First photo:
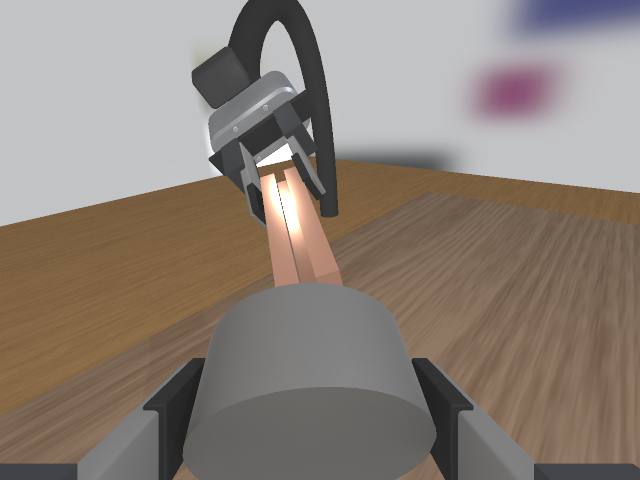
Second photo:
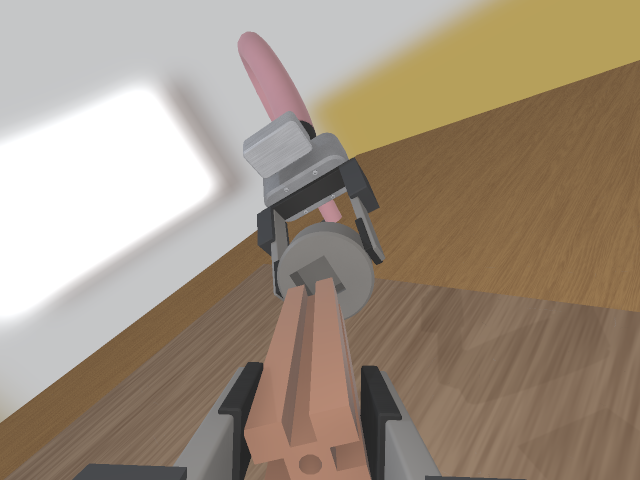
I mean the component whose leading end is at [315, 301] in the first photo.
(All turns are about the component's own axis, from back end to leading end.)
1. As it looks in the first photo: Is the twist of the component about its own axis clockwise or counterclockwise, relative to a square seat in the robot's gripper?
Clockwise
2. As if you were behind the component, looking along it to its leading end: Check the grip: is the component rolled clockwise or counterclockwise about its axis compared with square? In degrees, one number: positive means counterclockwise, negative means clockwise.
+17
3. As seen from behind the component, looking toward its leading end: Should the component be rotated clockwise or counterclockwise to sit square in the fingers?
Clockwise
